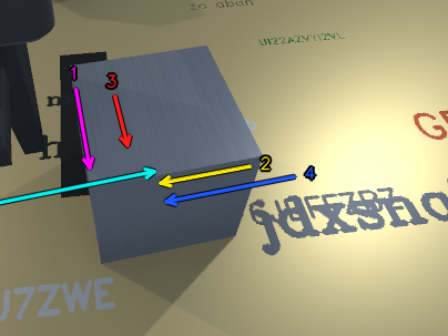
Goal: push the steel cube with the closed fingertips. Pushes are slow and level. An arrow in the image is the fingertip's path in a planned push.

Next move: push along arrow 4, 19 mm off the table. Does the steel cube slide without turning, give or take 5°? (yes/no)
no

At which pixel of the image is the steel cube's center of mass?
[154, 153]
